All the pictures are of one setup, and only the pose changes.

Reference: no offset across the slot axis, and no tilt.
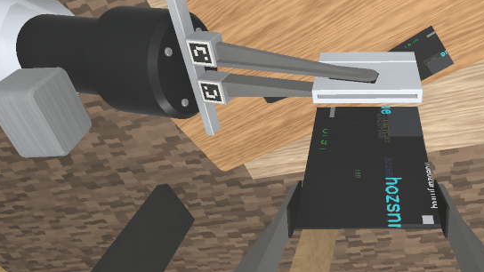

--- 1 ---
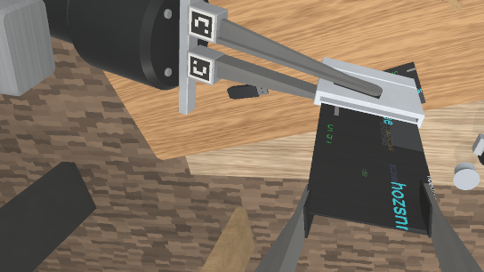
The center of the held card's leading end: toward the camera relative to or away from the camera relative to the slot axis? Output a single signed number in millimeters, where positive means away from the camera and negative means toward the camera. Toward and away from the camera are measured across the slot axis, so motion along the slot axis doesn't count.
1
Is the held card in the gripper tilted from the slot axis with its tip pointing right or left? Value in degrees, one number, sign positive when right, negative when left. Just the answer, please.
0
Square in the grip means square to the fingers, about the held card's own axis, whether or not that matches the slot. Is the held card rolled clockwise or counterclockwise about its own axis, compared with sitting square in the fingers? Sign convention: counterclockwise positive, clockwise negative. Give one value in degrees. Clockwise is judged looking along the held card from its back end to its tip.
-15
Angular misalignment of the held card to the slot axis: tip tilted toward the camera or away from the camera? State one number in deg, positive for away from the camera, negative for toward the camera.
0
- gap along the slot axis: 4 mm

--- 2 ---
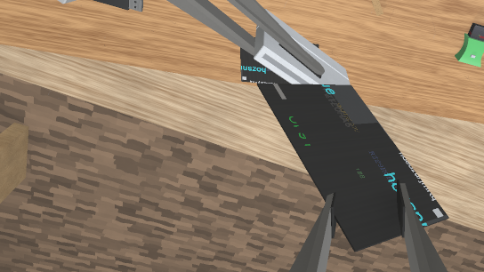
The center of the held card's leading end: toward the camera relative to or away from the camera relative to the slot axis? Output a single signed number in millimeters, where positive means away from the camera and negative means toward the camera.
-8
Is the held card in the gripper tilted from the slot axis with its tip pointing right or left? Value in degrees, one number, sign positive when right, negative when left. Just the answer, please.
-21
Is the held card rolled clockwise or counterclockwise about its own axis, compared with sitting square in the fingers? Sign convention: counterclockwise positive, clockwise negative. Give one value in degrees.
-33
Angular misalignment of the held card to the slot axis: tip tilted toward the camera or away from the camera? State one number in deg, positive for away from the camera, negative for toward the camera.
-19
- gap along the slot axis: 12 mm

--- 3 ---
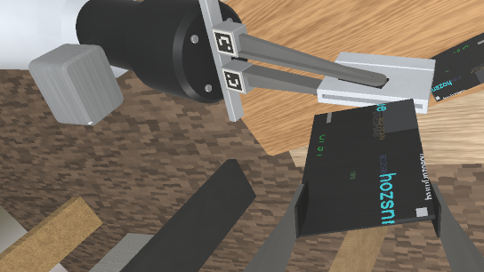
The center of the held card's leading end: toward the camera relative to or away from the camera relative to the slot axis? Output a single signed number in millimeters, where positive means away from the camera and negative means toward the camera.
1
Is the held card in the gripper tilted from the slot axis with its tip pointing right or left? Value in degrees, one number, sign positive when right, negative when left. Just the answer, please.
-11
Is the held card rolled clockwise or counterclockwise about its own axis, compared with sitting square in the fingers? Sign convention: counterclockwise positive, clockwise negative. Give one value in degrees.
11
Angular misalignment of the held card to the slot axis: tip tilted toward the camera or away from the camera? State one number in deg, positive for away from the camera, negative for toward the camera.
4
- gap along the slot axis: 6 mm

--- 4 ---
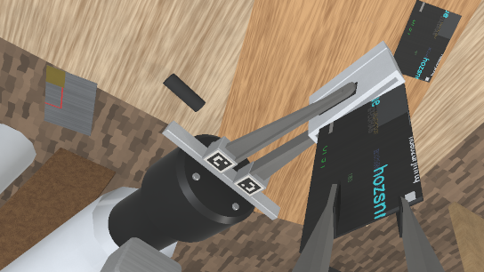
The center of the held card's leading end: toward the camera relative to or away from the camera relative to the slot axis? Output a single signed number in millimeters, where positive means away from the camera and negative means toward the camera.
-3
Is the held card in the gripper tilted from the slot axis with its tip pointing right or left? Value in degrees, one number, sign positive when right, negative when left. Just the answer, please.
7
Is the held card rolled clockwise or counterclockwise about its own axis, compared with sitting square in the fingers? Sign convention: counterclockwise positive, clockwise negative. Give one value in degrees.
32
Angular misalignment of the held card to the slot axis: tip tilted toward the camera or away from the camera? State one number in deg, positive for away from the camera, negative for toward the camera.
-4
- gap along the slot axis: 4 mm

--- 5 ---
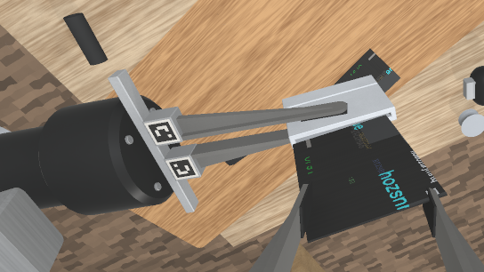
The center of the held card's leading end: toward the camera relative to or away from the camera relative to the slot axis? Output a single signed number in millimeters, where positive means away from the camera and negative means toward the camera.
-2
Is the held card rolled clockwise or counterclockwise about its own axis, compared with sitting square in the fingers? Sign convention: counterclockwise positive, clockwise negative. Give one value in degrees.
13
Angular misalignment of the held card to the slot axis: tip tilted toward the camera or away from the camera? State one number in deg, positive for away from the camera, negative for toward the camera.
6
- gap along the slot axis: 3 mm

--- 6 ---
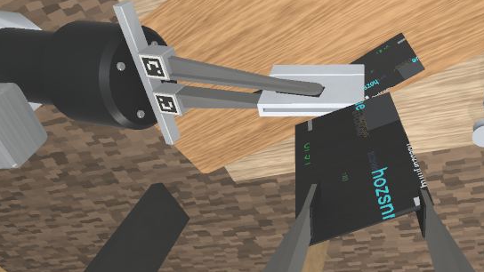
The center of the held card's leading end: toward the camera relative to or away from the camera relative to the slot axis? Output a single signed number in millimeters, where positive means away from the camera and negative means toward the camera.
-13
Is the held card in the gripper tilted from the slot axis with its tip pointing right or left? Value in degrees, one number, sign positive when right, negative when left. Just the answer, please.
-8
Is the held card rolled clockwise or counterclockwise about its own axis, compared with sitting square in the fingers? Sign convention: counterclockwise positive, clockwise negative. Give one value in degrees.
17
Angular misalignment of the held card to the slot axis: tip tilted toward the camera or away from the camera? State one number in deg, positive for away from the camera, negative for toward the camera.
2
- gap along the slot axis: 14 mm

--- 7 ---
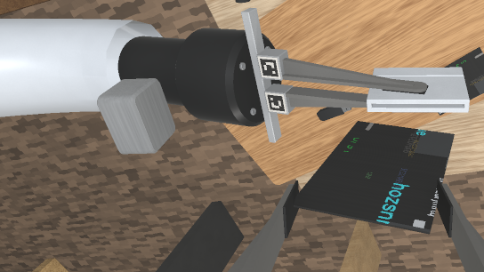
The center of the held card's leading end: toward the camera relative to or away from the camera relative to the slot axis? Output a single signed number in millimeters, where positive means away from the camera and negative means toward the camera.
-1
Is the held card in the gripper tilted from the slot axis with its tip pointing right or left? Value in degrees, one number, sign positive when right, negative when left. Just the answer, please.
10
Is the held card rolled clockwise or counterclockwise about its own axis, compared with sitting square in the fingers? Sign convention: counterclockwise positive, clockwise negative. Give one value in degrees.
-2
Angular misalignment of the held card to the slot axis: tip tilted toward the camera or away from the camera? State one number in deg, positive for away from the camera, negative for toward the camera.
7
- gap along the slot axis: 28 mm
